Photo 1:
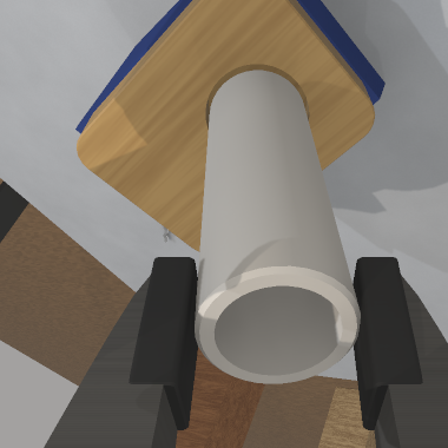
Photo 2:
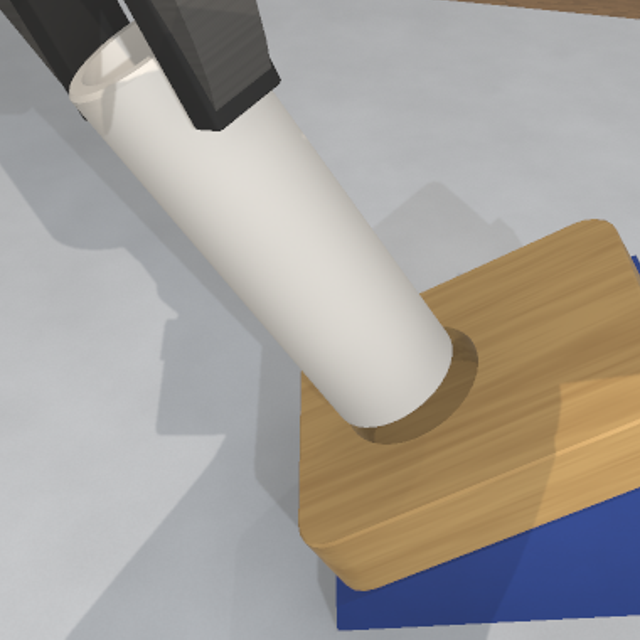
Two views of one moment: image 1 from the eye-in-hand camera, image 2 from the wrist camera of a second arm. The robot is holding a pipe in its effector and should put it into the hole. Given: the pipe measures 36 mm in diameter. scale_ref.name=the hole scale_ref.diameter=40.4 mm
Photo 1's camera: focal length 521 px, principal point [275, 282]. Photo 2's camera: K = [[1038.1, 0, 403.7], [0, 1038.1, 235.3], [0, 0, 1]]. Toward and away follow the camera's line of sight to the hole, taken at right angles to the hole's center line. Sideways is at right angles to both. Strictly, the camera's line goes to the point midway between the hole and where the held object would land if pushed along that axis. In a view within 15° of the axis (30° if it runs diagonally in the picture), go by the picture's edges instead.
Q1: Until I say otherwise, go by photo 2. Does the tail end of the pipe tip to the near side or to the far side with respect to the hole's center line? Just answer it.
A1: far side
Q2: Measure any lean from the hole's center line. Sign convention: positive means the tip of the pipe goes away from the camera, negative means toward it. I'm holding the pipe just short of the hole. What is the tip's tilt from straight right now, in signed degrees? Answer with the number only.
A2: -2
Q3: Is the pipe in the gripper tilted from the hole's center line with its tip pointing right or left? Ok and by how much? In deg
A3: 1° right
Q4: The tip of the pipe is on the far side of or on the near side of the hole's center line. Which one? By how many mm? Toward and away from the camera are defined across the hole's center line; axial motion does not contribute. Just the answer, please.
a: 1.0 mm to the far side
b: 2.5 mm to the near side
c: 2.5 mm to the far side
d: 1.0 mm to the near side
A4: d
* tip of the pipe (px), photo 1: [257, 119]
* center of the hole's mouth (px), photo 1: [257, 117]
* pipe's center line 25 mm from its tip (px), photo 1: [260, 149]
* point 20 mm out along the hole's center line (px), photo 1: [258, 140]
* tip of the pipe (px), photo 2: [393, 372]
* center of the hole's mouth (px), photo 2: [411, 382]
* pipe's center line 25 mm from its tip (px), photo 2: [344, 310]
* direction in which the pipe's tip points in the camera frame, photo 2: [0.49, 0.70, 0.52]
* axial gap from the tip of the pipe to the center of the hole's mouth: 7.6 mm
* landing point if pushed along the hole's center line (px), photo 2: [406, 390]
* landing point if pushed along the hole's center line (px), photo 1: [257, 111]
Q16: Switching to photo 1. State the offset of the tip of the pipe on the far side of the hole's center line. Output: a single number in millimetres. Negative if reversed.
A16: -2.5
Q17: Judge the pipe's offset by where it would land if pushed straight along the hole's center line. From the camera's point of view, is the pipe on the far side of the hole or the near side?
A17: The near side
